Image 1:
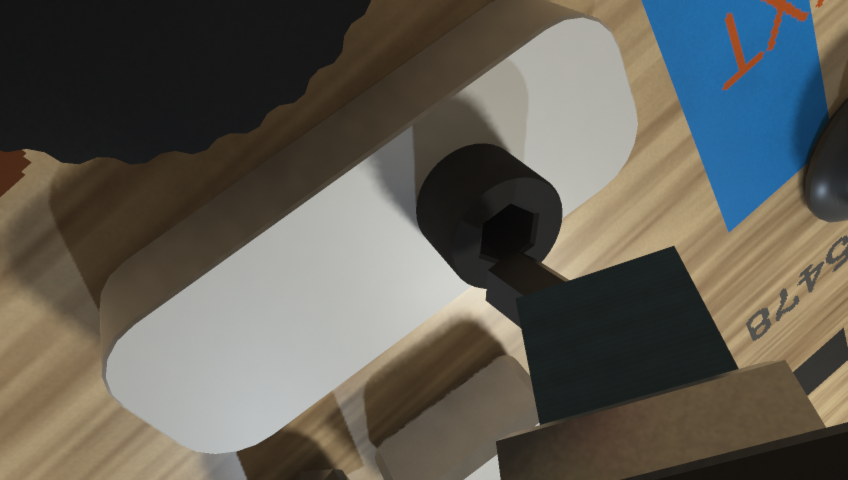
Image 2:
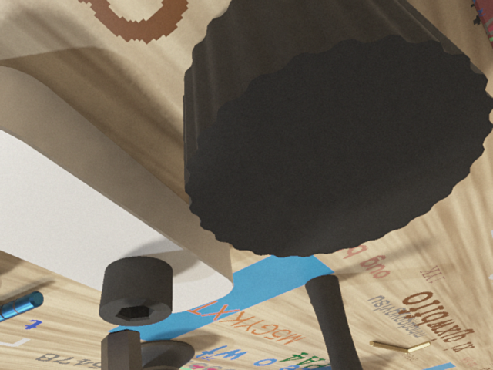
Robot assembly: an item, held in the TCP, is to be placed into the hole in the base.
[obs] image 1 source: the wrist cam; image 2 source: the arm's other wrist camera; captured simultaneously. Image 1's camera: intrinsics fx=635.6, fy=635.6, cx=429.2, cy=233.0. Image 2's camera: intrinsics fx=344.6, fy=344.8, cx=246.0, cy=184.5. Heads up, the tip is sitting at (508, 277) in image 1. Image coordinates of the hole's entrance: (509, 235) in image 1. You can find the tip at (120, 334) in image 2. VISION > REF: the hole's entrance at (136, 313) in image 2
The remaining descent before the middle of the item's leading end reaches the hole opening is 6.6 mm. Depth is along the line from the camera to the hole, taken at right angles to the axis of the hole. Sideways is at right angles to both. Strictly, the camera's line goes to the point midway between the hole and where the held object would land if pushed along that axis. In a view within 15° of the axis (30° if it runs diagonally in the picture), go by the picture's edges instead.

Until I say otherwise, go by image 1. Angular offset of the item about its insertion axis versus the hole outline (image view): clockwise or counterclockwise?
clockwise
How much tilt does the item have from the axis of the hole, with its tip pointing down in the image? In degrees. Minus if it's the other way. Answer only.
8
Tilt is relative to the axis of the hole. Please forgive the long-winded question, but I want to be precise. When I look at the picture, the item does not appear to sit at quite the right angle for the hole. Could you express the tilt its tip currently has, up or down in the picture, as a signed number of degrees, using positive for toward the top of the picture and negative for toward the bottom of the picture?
-8°
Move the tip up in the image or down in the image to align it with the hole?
up
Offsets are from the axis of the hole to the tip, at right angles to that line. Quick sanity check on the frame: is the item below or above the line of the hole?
Below
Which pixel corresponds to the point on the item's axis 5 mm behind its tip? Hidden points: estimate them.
(529, 292)
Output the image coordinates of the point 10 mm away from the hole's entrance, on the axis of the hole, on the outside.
(545, 268)
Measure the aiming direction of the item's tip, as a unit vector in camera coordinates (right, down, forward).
[-0.49, -0.36, 0.80]
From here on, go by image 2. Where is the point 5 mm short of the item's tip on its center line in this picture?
(121, 354)
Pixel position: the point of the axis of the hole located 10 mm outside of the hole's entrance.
(133, 350)
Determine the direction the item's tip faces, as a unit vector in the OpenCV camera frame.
[-0.25, -0.78, 0.58]
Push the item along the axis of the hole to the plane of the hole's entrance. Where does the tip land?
(123, 309)
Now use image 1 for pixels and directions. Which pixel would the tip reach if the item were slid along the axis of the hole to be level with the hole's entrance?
(486, 255)
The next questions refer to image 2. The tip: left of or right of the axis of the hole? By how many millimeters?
left, 3.6 mm
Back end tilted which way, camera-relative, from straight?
Away from the camera.
